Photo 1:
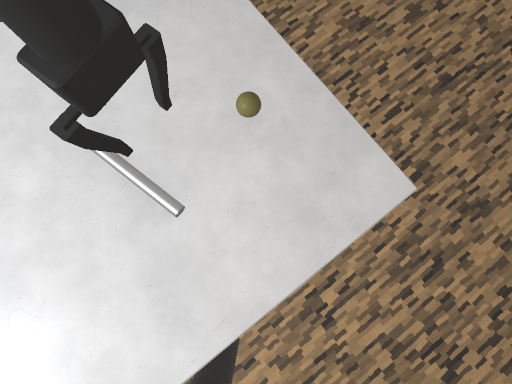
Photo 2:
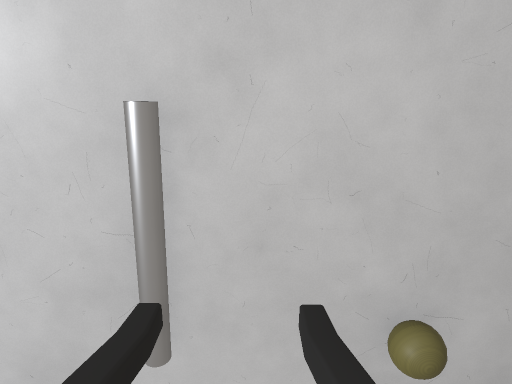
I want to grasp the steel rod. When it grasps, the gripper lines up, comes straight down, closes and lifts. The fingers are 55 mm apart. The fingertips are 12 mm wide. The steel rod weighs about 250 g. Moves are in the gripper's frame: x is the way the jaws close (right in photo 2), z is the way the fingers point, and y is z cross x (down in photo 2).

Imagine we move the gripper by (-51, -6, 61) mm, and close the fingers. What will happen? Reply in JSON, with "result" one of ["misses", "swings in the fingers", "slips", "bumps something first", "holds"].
{"result": "holds"}

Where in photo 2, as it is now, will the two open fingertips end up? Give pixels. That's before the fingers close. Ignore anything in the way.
(100, 238) and (197, 239)

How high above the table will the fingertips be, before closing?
4 mm

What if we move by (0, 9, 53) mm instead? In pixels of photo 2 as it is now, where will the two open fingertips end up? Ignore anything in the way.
(189, 270) and (287, 271)

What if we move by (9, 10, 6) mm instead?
(188, 326) and (316, 328)

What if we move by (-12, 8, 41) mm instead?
(162, 278) and (266, 279)

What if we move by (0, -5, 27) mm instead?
(176, 270) and (292, 271)

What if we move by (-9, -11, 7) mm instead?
(142, 281) and (275, 283)
